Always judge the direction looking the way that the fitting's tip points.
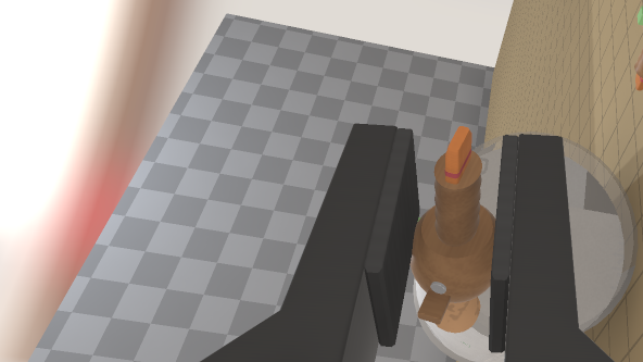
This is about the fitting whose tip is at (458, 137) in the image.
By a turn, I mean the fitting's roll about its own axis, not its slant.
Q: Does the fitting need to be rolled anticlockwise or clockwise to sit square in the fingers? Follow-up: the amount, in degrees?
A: 14° clockwise
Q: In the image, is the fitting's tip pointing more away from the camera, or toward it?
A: Toward
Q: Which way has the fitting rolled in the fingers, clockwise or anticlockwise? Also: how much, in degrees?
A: 14° anticlockwise
